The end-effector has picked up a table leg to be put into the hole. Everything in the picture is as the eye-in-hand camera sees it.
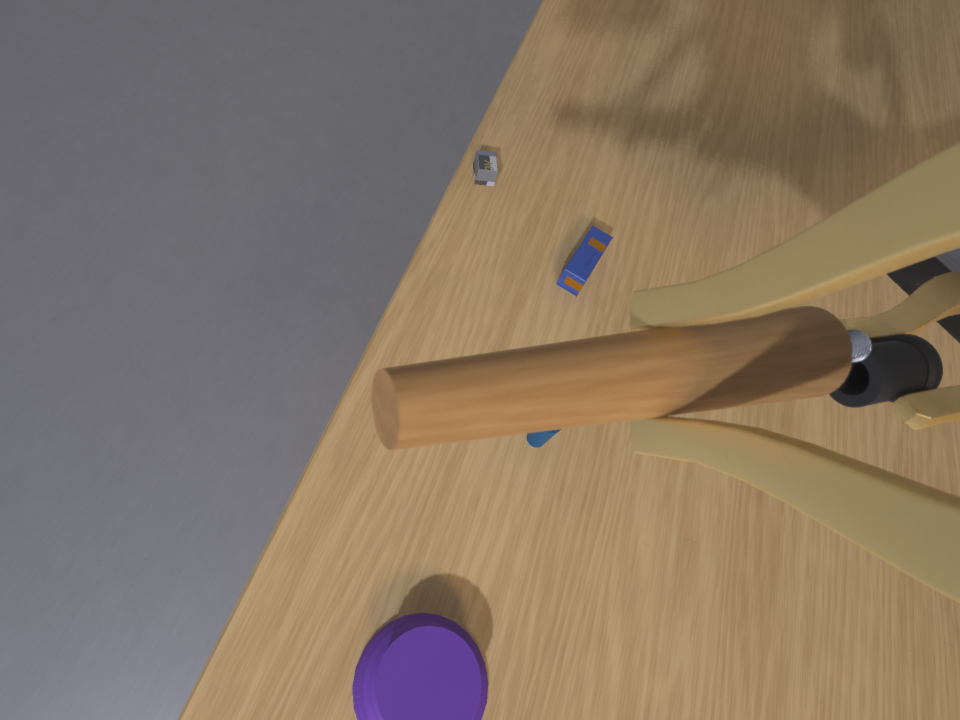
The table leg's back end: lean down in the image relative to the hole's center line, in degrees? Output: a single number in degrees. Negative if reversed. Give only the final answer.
0.0
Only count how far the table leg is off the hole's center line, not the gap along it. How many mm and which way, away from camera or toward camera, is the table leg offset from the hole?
3.7 mm toward the camera.
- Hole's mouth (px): (851, 377)
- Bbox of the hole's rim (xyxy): [833, 358, 869, 395]
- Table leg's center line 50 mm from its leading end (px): (706, 365)
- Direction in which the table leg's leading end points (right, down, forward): [0.88, -0.09, 0.46]
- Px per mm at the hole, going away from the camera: 3.9
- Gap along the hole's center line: 1.4 mm
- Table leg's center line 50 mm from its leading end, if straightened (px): (706, 365)
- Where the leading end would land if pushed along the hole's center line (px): (859, 344)
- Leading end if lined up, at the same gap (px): (847, 377)
